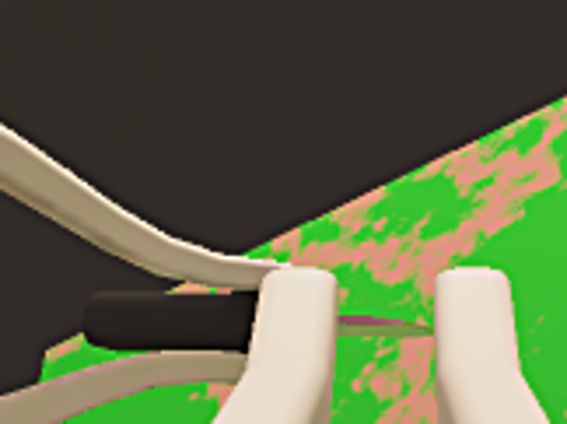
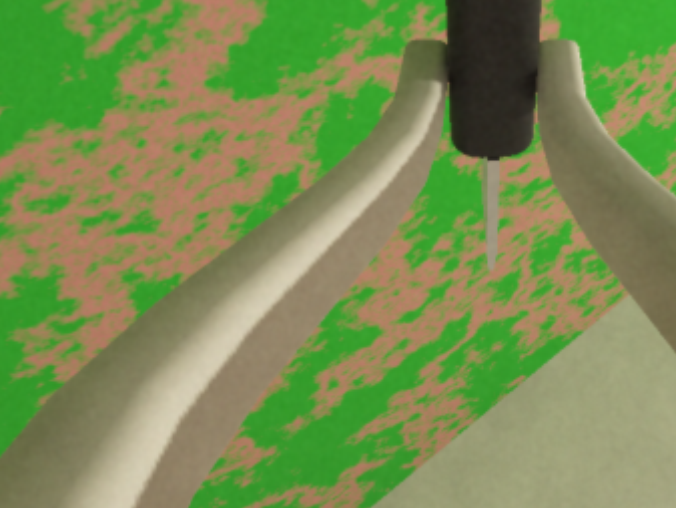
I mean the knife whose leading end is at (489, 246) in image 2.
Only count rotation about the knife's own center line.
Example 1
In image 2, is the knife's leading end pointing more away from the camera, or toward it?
Away

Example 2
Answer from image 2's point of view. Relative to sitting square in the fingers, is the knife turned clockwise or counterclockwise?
Counterclockwise

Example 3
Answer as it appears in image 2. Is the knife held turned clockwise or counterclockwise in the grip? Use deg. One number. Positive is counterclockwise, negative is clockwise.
5
